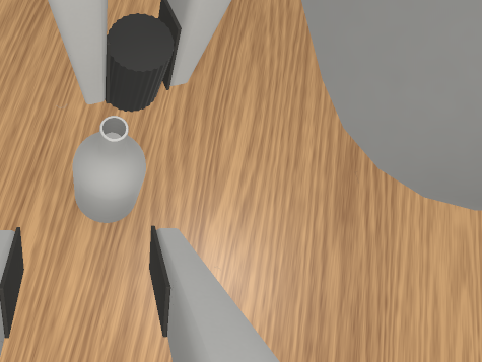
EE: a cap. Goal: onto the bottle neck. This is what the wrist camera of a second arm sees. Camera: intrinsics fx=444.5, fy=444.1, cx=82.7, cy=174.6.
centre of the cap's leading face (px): (129, 86)
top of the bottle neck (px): (114, 128)
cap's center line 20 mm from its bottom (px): (138, 49)
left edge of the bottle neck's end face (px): (99, 126)
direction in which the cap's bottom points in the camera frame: [-0.02, 0.31, 0.95]
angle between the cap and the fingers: 11 deg
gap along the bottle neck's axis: 32.1 mm
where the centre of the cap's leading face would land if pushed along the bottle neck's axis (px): (122, 130)
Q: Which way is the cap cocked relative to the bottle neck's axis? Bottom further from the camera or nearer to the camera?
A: further
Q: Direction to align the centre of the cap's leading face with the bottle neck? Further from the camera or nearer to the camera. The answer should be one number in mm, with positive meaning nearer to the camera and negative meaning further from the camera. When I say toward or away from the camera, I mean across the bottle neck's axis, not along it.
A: -0.6
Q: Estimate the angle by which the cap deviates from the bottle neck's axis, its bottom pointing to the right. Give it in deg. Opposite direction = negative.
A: -2
